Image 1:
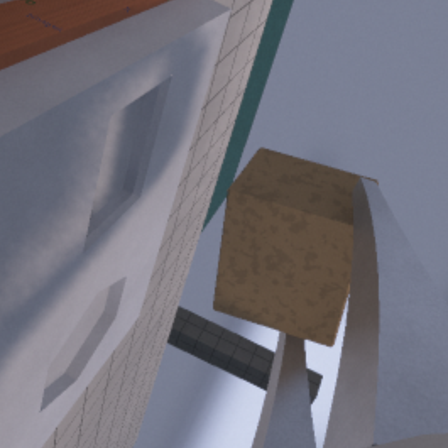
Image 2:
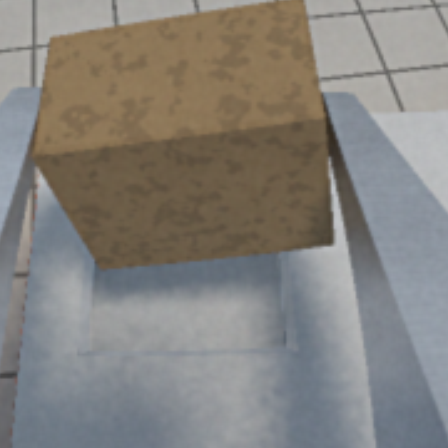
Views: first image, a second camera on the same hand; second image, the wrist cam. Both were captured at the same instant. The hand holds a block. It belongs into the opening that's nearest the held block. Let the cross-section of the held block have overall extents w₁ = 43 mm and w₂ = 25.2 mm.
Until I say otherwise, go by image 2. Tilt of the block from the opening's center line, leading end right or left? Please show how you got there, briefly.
Leading end at (214, 202)
30 mm back along its center line: (182, 101)
If it were straight, that would be at (217, 99)
The difference has a component of 35.2 px left
At about 6.32 px/mm, that's 35.2 / 6.32 = 5.6 mm
Its tail end leans asin(5.6 / 30) = 11° that way, so its leading end points right
Answer: Right
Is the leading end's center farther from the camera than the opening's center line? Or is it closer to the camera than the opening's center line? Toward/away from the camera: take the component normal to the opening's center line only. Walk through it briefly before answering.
Image 2: leading end at (214, 202), opening at (186, 293)
Image 1: leading end at (235, 227), opening at (127, 163)
Let g be the gap along the axis, d the offset away from image 2's camera, and s the offset to the right in image 2
s ≈ 5.7 mm
In image 2 it looks 17.0 mm out along the axis: 0.43 g + 0.9 d - 0.03 s = 17.0
In image 1 it looks 35.5 mm out along the axis: 0.95 g + 0.25 d + 0.2 s = 35.5
Solving: g = 35.6 mm, d = 2.1 mm
Answer: Farther
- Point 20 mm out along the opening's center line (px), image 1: (189, 193)
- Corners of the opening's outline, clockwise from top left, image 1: (114, 119), (167, 83), (138, 196), (88, 245)
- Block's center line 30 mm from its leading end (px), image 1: (332, 256)
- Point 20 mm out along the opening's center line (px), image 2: (185, 251)
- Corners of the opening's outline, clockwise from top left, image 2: (92, 244), (278, 240), (287, 343), (86, 347)
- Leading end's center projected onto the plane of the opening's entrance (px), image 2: (211, 286)
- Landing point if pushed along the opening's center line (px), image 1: (127, 175)
